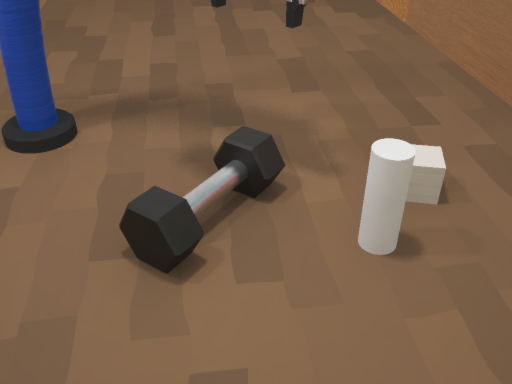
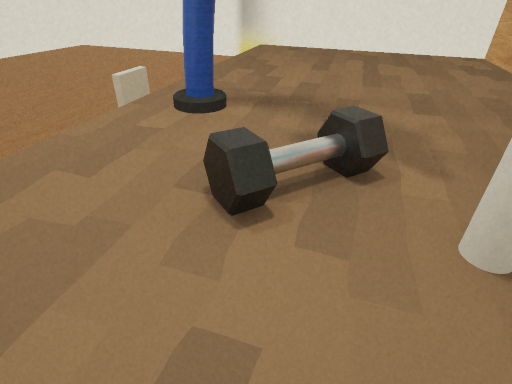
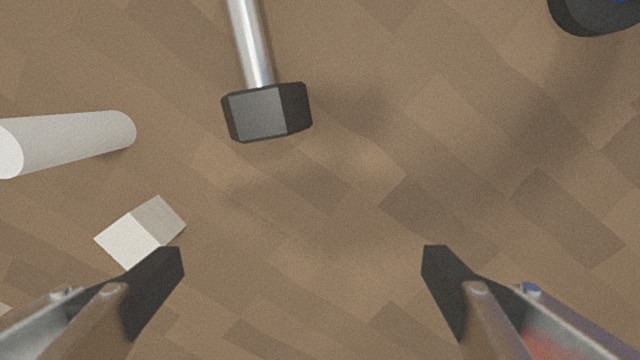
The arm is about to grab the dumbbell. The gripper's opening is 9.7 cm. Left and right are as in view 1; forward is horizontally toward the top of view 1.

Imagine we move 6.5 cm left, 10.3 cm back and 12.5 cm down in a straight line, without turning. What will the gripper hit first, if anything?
Nothing
